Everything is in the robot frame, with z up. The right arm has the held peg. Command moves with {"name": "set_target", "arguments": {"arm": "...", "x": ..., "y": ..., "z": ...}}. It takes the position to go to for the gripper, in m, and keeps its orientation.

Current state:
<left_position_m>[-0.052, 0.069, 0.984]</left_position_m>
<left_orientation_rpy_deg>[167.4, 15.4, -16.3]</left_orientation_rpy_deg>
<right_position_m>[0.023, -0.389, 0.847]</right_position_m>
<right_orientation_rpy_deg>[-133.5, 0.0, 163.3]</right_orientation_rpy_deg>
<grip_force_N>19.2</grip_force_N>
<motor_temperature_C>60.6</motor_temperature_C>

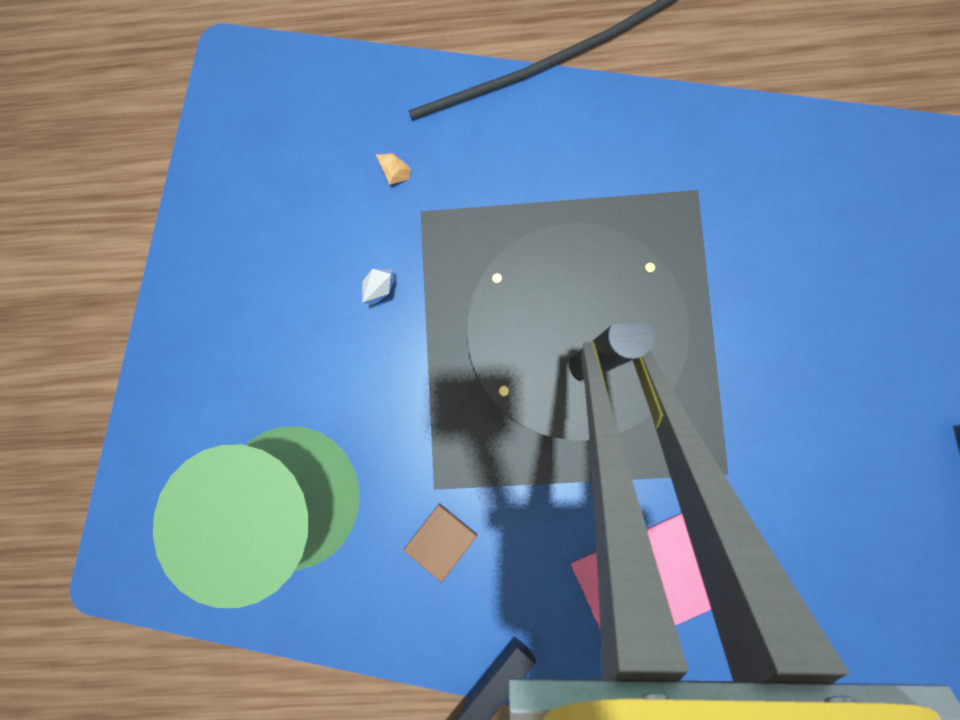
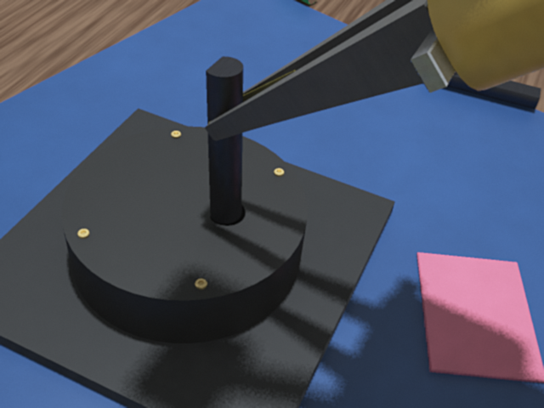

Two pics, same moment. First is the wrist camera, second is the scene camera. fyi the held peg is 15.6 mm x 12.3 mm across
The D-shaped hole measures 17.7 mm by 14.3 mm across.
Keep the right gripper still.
{"name": "set_target", "arguments": {"arm": "right", "x": 0.023, "y": -0.389, "z": 0.847}}

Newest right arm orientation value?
[-133.5, 0.0, 163.3]
